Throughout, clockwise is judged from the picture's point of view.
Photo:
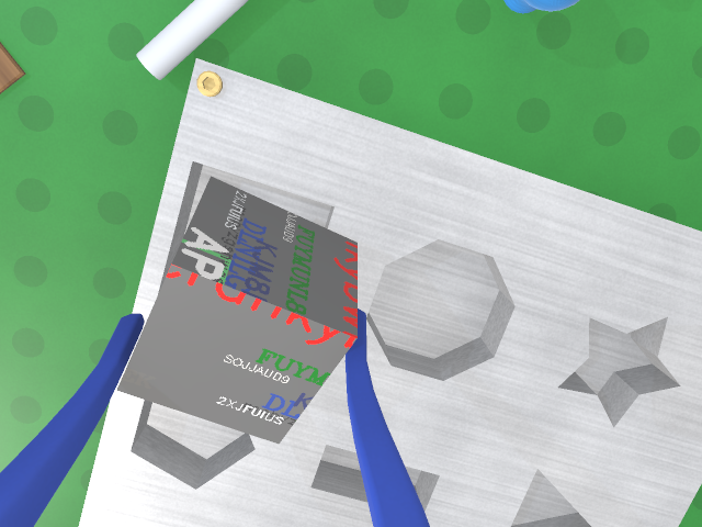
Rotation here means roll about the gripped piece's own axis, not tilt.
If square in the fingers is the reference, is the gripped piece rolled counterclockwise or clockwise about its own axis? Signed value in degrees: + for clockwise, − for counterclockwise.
+30
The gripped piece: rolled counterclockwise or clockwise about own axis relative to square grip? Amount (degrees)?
30° clockwise
